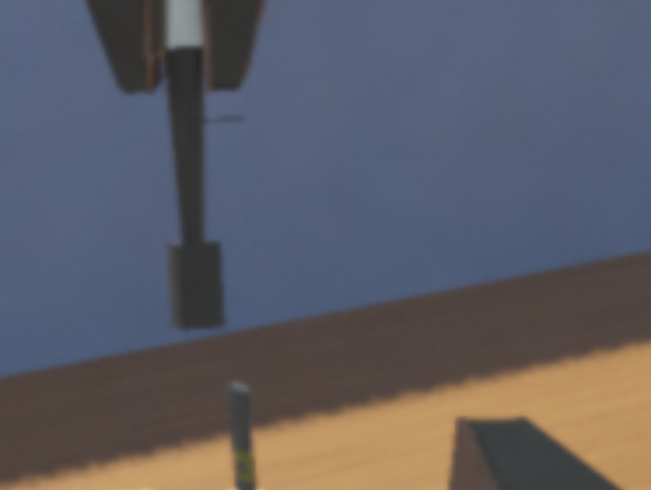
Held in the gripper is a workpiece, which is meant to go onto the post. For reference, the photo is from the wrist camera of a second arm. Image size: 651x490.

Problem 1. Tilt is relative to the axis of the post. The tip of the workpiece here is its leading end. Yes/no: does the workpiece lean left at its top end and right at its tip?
no
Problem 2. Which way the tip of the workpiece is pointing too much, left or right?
It points too much to the left.
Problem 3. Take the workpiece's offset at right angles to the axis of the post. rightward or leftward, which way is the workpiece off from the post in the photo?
leftward
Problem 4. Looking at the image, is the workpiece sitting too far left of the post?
Yes
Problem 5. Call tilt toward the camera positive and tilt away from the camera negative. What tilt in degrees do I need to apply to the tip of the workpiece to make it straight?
-7.4°
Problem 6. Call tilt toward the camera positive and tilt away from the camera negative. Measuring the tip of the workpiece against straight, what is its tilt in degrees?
+7.4°
